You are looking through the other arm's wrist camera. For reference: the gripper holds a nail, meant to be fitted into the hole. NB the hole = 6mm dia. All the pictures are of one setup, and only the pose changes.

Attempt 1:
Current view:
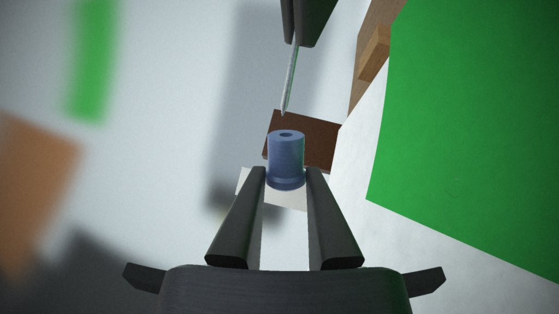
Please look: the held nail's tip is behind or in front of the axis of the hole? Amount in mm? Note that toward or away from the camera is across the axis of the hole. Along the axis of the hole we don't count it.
Behind, 2.6 mm

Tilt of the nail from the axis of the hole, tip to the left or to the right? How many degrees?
Left, 10 degrees

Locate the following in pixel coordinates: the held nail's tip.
[282, 115]

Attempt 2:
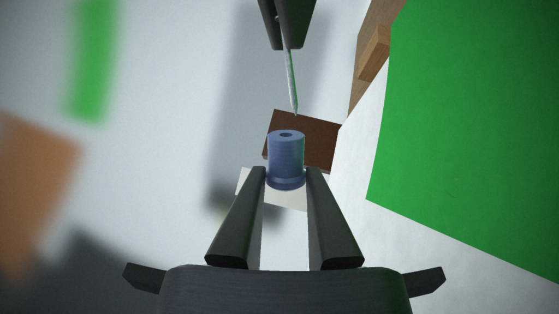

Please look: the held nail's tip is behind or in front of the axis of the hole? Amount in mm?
Behind, 4.2 mm

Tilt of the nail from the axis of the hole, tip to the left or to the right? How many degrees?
Right, 8 degrees

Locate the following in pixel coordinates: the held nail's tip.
[295, 115]

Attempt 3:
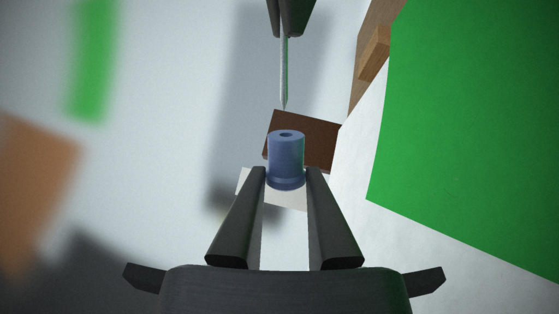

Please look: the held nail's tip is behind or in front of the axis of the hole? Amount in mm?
In front, 0.2 mm

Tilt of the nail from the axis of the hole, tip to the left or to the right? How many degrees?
0 degrees

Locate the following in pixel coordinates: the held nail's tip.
[283, 110]

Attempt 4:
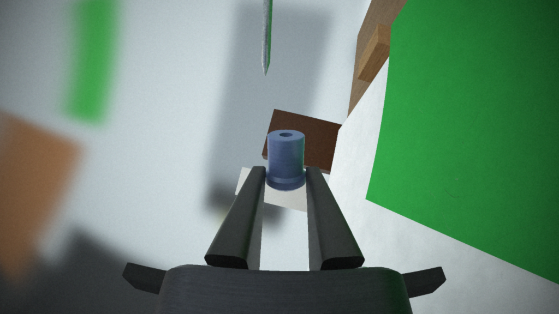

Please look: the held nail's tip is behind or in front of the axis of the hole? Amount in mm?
In front, 15.7 mm

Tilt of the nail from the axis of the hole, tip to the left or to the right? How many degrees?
Left, 2 degrees

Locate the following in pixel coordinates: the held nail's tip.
[265, 75]

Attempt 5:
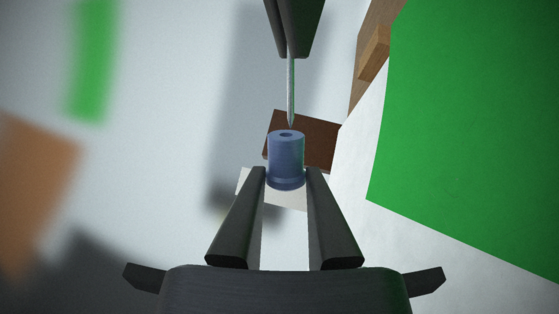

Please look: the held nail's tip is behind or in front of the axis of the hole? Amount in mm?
Behind, 4.2 mm

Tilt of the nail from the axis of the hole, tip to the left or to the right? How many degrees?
0 degrees

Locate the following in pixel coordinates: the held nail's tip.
[290, 128]

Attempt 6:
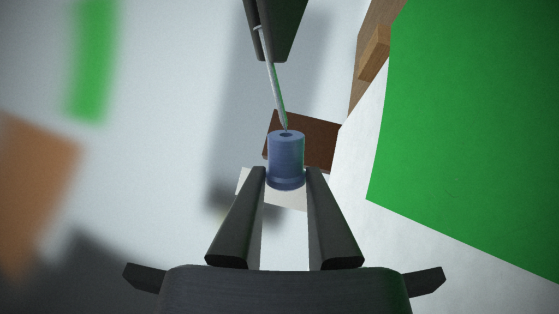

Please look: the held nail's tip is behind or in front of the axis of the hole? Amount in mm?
Behind, 0.4 mm

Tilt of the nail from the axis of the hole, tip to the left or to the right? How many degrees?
Right, 13 degrees

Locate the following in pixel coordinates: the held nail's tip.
[286, 131]
